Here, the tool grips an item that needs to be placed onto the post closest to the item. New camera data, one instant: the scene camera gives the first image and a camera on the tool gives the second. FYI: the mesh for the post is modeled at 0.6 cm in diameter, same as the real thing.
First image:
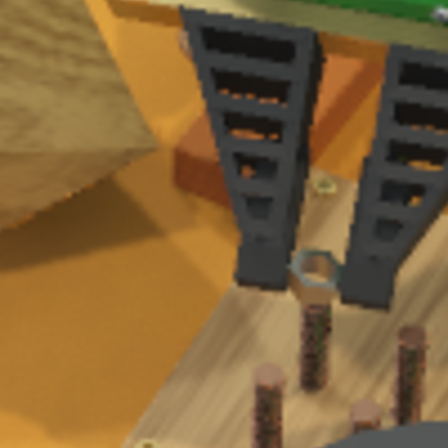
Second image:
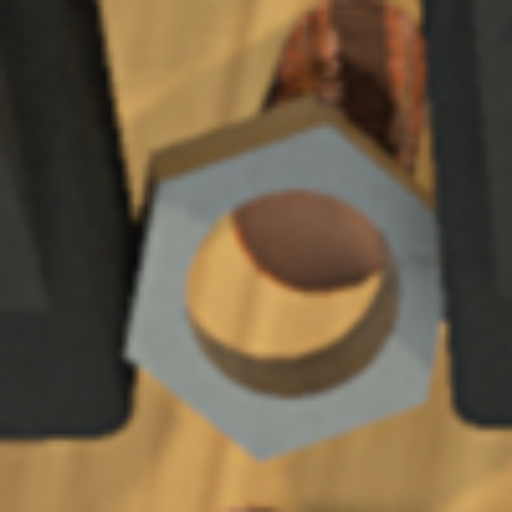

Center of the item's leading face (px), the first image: (312, 286)
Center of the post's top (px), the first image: (317, 299)
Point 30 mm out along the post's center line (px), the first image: (322, 185)
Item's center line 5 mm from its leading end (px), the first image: (317, 268)
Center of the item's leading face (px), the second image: (279, 256)
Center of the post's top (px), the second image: (316, 212)
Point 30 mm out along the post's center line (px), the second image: (239, 496)
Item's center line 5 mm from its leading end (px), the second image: (293, 294)
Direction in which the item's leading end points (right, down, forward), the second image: [-0.19, -0.21, 0.96]
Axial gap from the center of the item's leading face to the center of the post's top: 0.38 cm
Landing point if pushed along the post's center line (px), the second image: (288, 226)
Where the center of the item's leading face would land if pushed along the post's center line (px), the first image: (311, 300)

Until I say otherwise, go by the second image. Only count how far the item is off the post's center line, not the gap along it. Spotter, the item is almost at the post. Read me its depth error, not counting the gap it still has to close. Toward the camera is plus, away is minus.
-0.7 mm

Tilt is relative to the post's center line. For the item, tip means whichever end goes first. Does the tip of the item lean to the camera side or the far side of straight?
It leans to the far side, by 4°.

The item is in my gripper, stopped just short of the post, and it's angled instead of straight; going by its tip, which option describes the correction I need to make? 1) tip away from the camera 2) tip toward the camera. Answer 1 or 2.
2

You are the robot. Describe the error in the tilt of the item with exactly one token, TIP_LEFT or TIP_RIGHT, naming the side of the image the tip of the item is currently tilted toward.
TIP_LEFT

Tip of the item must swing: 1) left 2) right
2
